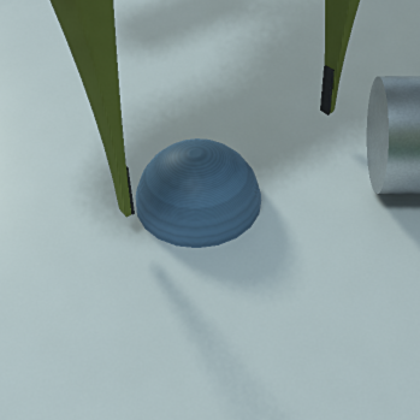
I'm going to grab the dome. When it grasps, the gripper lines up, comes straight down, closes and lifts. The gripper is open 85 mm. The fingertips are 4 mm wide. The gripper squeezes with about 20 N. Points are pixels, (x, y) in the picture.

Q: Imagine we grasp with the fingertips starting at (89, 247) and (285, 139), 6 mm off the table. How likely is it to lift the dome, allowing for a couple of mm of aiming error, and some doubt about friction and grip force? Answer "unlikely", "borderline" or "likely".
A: likely
